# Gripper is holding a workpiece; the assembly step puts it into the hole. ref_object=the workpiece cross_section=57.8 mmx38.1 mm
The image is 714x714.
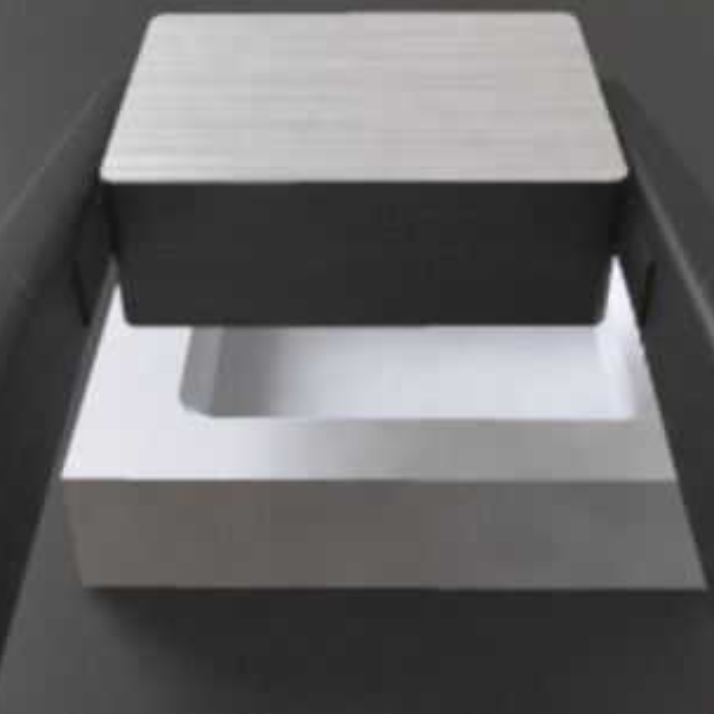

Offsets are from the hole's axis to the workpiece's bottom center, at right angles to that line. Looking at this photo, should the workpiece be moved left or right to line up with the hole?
It should be moved right.

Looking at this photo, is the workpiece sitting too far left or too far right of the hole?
It's sitting too far left.

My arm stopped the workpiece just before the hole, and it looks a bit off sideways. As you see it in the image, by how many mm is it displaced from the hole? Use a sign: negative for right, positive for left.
+6.8 mm

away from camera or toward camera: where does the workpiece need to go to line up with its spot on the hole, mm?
away from camera, 4.9 mm
